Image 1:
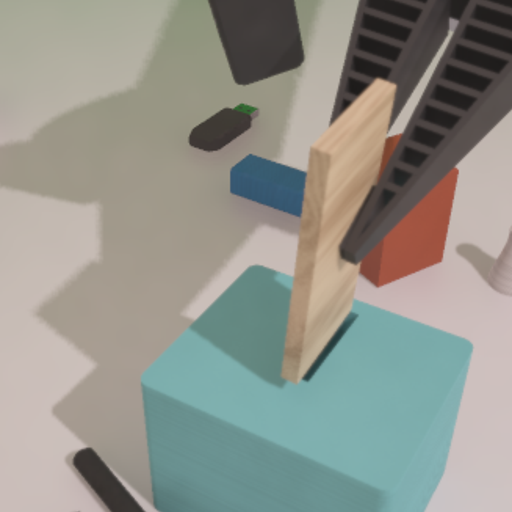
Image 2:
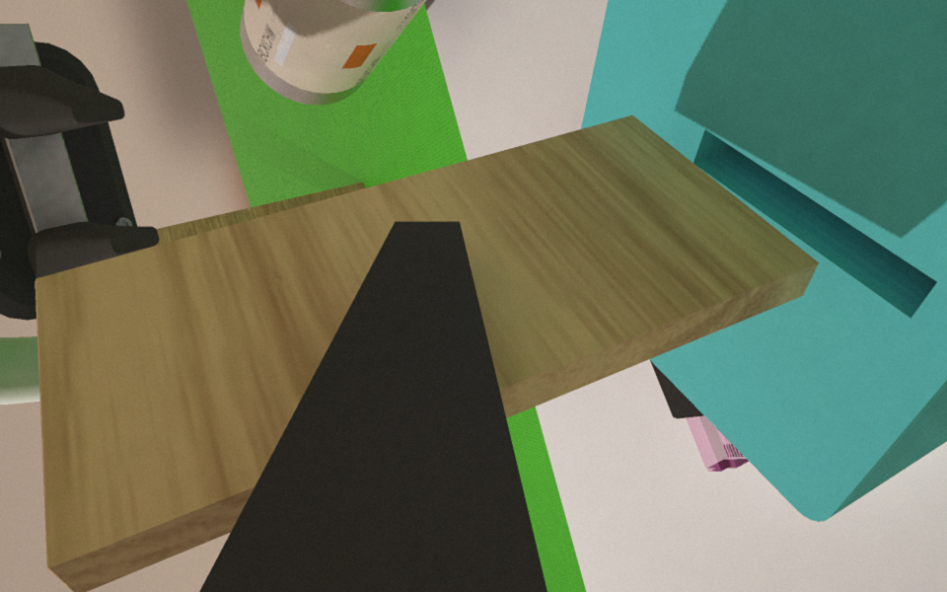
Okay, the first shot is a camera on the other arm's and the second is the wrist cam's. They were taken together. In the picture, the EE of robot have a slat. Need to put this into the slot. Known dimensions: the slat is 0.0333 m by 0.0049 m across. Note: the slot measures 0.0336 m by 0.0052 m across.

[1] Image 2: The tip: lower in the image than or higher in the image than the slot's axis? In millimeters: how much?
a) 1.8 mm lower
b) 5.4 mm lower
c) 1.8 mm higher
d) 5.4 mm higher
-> d

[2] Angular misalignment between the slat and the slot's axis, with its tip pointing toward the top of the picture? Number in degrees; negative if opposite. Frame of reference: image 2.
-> +1

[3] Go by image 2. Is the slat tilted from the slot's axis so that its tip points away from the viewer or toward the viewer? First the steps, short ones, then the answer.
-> If it were straight, the slat would be seen about 45° from end-on
It's seen about 51° from end-on
Its back end leans 51 - 45 = 6° away from the viewer, so its tip points toward the viewer
Final answer: toward

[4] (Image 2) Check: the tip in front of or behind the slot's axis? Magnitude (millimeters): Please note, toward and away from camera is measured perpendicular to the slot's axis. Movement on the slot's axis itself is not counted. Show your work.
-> Image 2: tip at [710, 195], slot at [797, 213]
Image 1: tip at [317, 342], slot at [326, 343]
Let g be the gap along the axis, d the offset away from image 2's camera, and s the offset downward in image 2
s ≈ -5.4 mm
In image 2 it looks 8.3 mm out along the axis: 0.63 g + 0.78 d + 0.04 s = 8.3
In image 1 it looks 0.2 mm out along the axis: 0.75 g - 0.61 d + 0.28 s = 0.2
Solving: g = 6.7 mm, d = 5.5 mm
Final answer: 5.5 mm behind
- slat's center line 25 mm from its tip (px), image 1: [328, 277]
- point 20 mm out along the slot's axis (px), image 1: [331, 289]
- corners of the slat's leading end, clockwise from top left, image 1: [336, 303], [351, 309], [296, 385], [280, 377]
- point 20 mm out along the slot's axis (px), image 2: [673, 257]
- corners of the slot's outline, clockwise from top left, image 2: [705, 129], [937, 282], [910, 318], [693, 163]
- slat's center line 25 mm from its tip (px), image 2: [532, 254]
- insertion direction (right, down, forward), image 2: [0.86, -0.28, 0.42]
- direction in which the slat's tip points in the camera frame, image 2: [0.90, -0.31, 0.31]
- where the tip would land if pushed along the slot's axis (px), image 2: [748, 183]
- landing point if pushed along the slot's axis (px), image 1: [316, 359]
